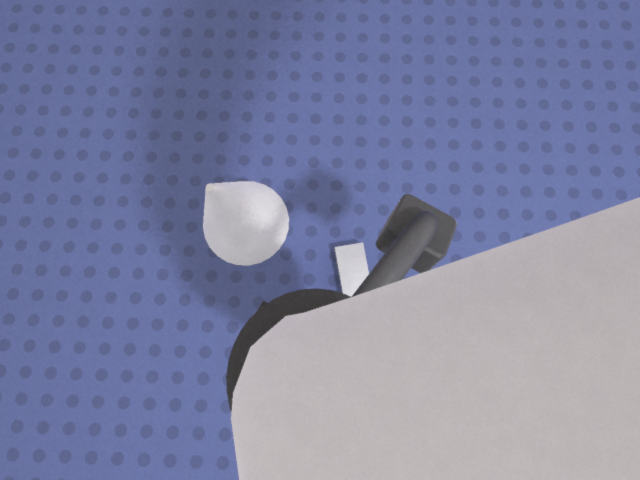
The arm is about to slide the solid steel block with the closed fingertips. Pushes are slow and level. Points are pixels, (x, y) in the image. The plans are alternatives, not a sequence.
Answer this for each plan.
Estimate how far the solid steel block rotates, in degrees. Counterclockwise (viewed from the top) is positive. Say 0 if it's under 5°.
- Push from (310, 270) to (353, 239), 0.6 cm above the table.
-51
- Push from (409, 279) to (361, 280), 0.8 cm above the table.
-39
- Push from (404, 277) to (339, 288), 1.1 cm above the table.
-53
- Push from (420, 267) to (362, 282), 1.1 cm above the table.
-41
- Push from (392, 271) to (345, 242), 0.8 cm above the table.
37
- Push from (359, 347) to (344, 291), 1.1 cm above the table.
-29
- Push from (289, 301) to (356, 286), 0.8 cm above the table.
49
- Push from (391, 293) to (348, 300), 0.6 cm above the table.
-62
